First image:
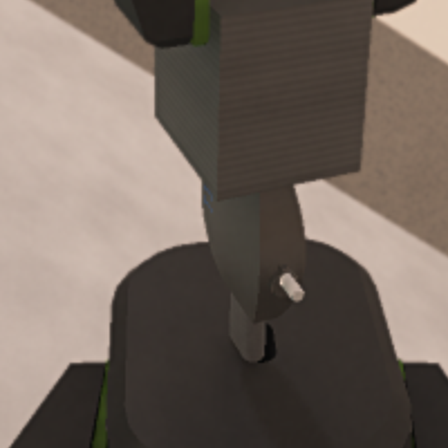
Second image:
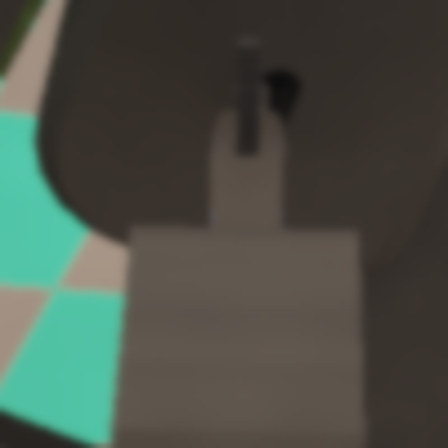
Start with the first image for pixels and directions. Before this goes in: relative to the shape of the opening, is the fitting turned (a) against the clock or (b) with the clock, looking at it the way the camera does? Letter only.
a
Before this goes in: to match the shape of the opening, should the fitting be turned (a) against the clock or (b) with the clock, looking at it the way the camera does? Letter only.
b
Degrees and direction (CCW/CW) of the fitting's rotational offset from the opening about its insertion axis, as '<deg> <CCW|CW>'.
19 CCW
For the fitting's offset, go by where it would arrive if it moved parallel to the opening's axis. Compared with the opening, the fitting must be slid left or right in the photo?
Right
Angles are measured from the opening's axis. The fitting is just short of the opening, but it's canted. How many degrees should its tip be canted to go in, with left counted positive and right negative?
-3°
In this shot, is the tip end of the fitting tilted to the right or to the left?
It's tilted to the left.
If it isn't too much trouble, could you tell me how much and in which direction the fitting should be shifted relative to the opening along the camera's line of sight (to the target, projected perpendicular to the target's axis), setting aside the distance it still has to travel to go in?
0.7 mm away from the camera
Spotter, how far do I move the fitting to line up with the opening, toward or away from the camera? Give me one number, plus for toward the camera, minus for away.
-0.7 mm
